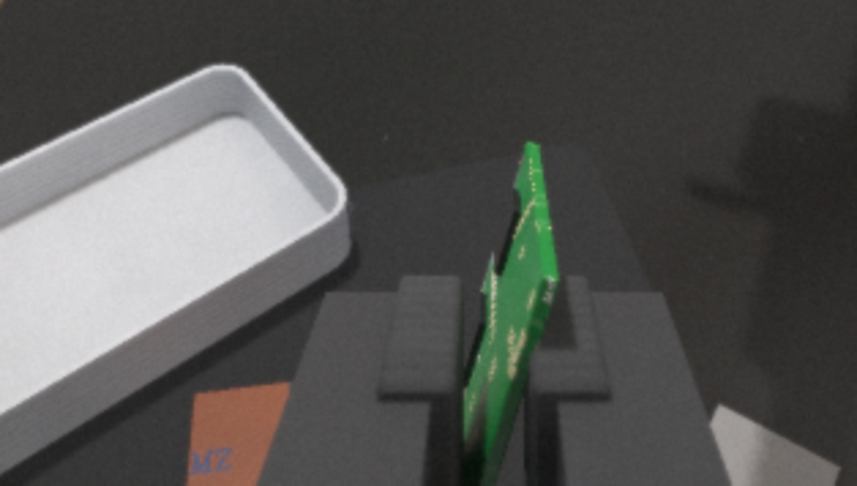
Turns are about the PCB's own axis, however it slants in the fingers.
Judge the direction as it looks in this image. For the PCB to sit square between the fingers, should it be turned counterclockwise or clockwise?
Counterclockwise

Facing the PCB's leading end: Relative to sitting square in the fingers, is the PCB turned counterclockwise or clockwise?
Counterclockwise

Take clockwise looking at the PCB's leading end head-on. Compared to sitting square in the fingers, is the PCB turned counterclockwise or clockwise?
Counterclockwise
